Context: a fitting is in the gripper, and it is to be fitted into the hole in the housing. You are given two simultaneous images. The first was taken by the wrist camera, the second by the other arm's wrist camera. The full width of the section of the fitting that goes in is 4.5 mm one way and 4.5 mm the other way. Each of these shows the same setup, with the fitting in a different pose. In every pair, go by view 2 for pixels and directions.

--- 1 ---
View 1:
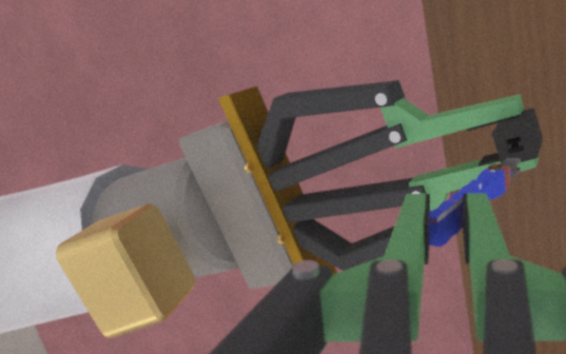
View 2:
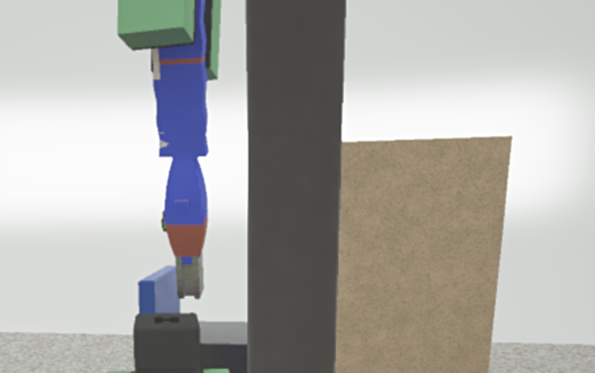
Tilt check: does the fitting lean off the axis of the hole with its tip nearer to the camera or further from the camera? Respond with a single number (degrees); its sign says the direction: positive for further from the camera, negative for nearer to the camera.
+14.9
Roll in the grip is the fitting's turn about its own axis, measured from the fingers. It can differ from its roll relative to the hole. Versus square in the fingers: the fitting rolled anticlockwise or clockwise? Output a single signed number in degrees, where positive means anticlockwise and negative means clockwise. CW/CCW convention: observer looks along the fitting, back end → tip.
+6.2
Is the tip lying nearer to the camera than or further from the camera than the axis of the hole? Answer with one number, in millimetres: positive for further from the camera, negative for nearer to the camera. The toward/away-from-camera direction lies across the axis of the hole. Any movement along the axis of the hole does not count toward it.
-0.8
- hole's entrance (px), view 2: (166, 319)
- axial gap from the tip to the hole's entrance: 5.4 mm

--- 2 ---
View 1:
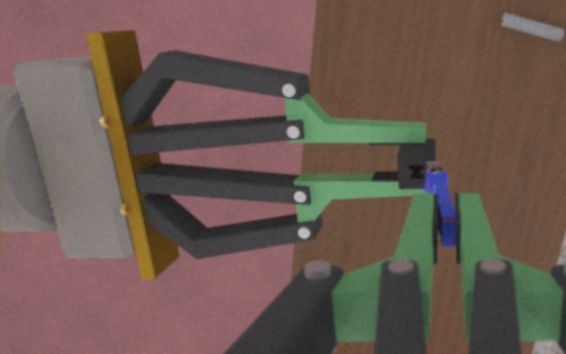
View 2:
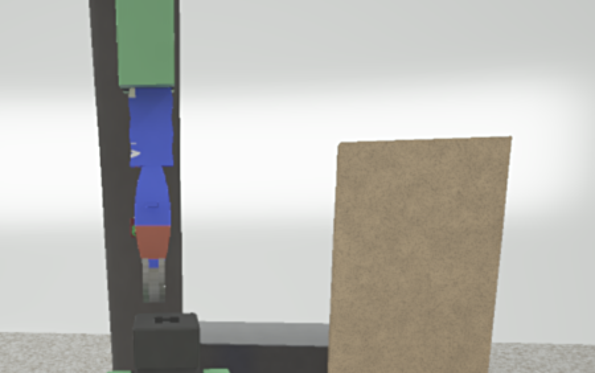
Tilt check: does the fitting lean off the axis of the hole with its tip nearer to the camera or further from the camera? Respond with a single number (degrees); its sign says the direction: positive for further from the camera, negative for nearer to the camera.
-5.5
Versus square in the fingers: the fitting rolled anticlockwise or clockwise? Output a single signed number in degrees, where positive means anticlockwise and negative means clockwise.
0.0
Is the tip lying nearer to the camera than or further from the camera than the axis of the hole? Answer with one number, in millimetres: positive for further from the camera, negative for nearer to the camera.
+5.9
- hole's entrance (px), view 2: (166, 319)
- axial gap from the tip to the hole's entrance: 2.5 mm

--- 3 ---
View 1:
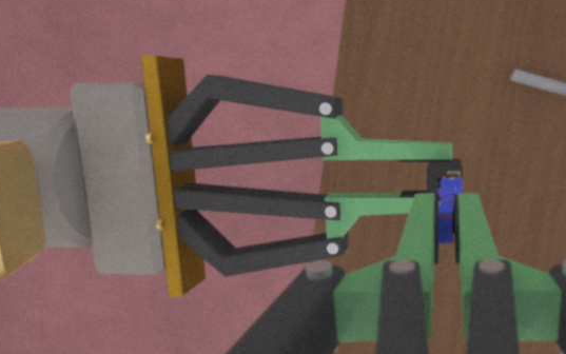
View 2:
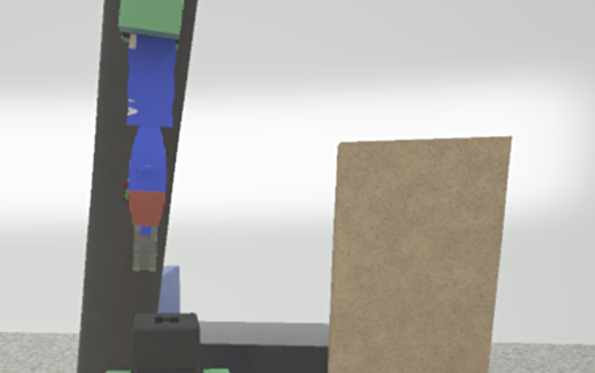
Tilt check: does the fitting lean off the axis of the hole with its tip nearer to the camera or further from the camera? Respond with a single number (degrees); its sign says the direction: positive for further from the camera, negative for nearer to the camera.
+3.2
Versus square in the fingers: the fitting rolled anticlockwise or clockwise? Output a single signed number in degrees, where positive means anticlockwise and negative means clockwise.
+0.1
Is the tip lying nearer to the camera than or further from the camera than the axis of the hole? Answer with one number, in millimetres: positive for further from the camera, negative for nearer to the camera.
+3.3
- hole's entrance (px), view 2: (166, 319)
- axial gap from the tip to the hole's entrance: 10.0 mm

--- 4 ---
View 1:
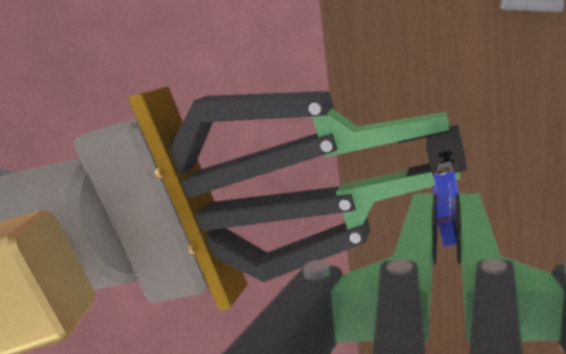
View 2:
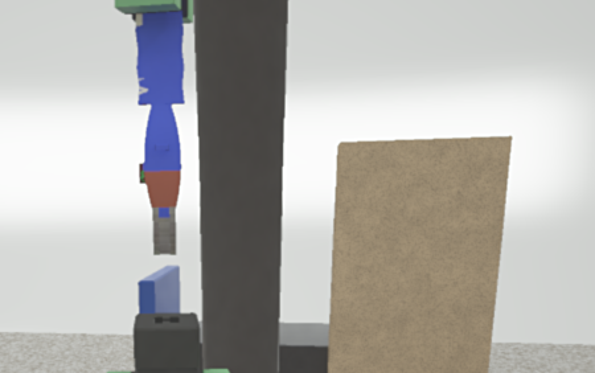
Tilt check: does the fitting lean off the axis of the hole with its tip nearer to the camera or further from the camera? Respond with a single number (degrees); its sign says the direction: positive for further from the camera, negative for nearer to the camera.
-0.2
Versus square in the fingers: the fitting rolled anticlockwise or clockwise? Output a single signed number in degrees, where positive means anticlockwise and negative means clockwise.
+12.5
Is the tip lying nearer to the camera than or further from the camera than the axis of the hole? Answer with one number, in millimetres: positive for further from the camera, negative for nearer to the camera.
-0.1
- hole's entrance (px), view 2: (166, 319)
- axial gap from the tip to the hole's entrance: 13.4 mm
